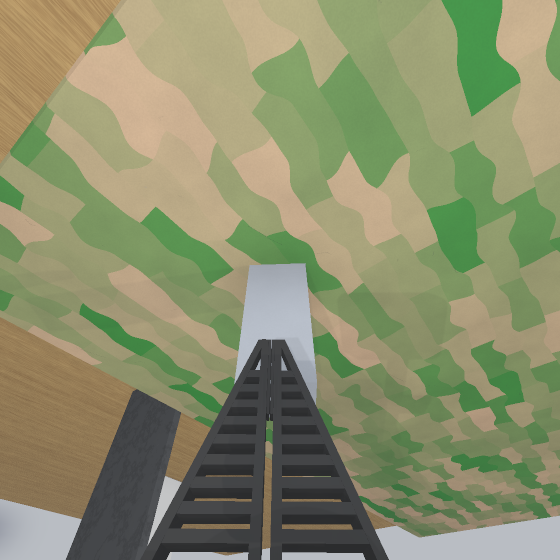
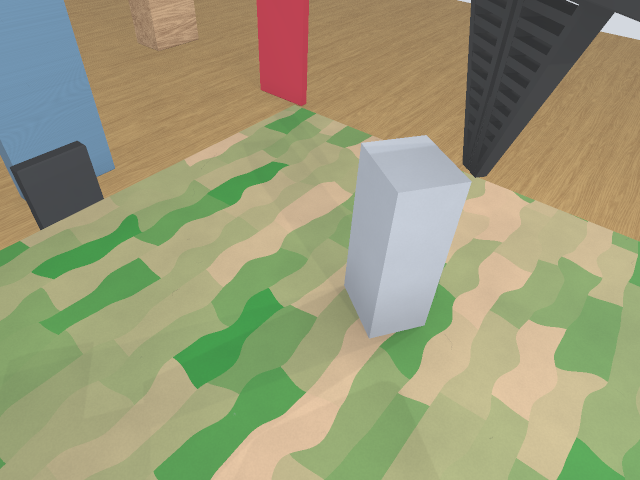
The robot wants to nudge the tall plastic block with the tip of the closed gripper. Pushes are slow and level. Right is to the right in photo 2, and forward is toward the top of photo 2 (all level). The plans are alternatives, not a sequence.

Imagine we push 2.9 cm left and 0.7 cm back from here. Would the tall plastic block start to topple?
Yes

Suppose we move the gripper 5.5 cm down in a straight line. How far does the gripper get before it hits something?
All the way

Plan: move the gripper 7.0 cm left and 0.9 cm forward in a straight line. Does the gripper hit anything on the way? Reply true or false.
true

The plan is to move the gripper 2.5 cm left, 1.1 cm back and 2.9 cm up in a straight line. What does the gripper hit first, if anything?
Nothing
